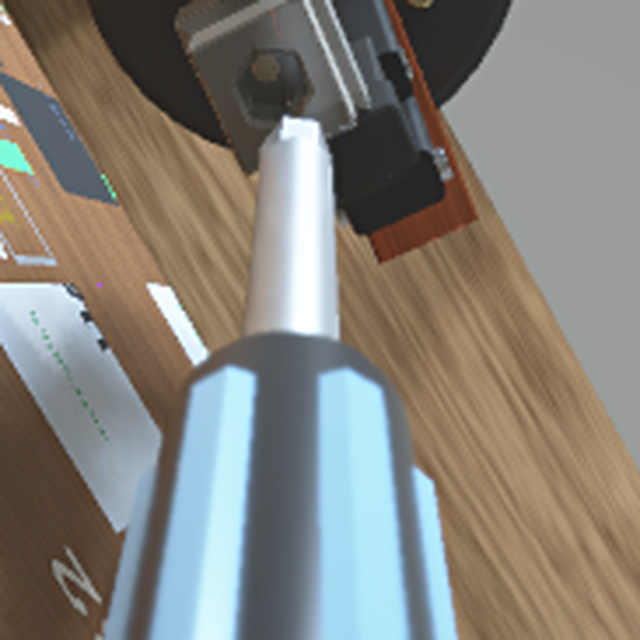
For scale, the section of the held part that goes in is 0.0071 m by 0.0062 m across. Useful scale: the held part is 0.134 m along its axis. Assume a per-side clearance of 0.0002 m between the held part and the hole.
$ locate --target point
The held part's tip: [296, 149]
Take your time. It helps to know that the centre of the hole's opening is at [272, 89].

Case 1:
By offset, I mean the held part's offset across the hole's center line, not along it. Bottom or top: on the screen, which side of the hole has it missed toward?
bottom

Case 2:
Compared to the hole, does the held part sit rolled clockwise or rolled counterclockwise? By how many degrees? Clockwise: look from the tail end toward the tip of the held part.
clockwise, 3 degrees

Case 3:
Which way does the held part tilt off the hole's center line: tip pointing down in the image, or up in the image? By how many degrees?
0 degrees

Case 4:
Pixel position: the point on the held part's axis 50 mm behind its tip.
[291, 307]

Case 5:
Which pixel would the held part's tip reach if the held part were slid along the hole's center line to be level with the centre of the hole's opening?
[296, 137]

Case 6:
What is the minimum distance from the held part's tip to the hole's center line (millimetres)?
5.4 mm
